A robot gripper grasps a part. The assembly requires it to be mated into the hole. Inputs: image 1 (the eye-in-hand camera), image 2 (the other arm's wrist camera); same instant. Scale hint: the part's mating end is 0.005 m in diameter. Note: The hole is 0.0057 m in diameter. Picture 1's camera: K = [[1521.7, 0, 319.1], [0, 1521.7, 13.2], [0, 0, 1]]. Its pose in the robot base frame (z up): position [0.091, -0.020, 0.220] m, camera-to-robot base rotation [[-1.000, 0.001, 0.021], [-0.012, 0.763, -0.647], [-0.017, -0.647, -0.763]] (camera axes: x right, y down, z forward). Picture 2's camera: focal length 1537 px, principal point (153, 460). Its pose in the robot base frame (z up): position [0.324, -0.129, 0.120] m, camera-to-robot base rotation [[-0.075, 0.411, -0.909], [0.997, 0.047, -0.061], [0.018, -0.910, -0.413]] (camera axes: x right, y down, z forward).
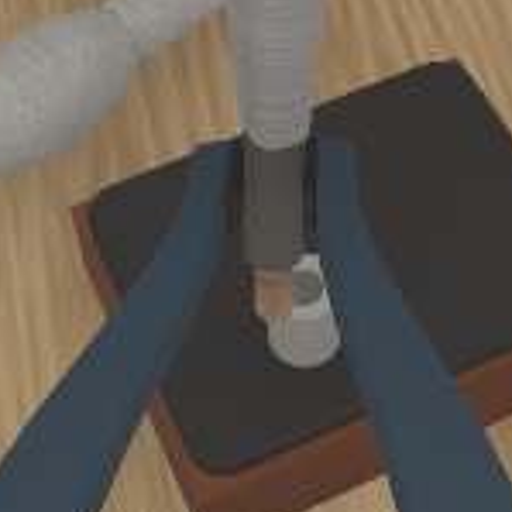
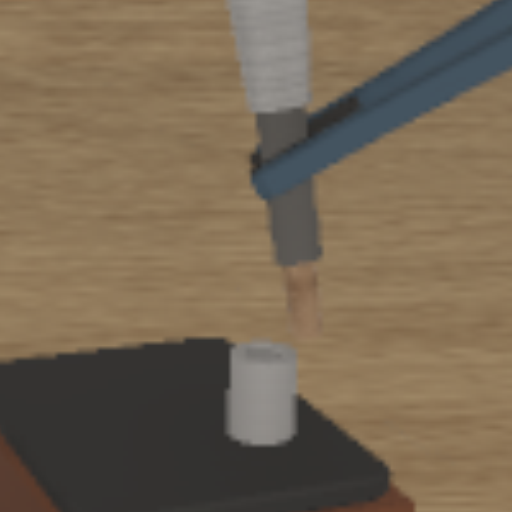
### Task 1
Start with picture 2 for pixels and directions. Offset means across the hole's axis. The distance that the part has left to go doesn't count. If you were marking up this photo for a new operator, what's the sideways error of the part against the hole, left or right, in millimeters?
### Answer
Right, 6.5 mm

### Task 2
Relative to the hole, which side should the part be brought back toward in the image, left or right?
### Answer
Left

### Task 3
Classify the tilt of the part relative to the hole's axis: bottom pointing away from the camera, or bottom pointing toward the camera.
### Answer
Toward

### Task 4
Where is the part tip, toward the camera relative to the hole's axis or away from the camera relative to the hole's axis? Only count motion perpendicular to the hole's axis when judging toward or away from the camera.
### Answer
Toward

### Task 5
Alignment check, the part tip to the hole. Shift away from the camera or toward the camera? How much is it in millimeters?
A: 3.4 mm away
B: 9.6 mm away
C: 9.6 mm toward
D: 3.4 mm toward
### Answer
A
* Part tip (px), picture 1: (274, 312)
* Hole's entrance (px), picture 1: (302, 286)
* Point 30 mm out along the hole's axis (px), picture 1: (296, 161)
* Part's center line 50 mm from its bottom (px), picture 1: (273, 26)
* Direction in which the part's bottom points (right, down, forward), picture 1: [-0.02, 0.77, 0.64]
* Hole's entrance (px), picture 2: (264, 352)
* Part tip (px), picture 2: (307, 336)
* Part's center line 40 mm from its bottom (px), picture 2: (276, 71)
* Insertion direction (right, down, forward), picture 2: [-0.02, 0.91, 0.41]
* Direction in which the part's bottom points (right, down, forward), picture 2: [0.15, 0.92, 0.37]
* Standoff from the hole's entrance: 4.2 mm
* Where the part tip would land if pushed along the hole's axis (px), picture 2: (305, 362)
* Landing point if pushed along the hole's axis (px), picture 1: (275, 328)

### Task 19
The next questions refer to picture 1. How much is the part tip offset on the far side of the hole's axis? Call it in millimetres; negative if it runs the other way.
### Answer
-6.1

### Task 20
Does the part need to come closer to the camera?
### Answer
No.
